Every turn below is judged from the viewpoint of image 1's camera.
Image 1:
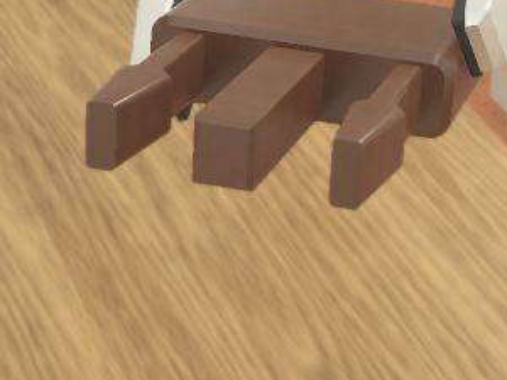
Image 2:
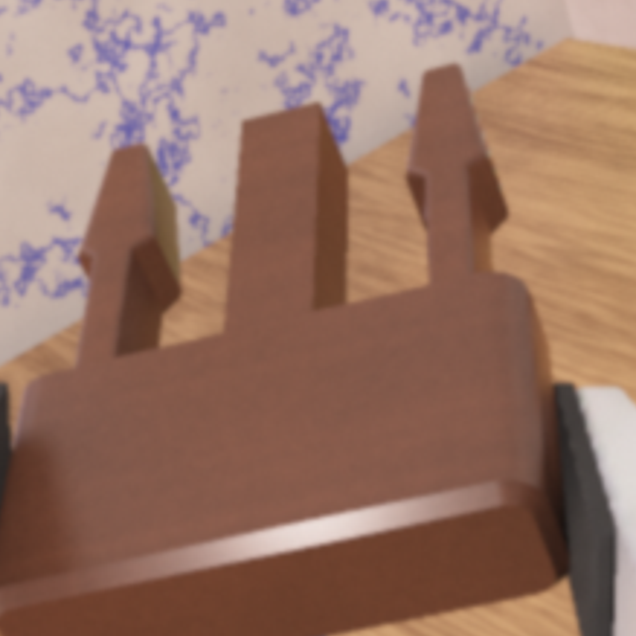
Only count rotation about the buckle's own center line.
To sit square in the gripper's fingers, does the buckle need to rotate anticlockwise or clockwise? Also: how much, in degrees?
Anticlockwise, 17 degrees

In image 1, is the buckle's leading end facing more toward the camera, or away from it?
Toward

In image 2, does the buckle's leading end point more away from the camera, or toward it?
Away
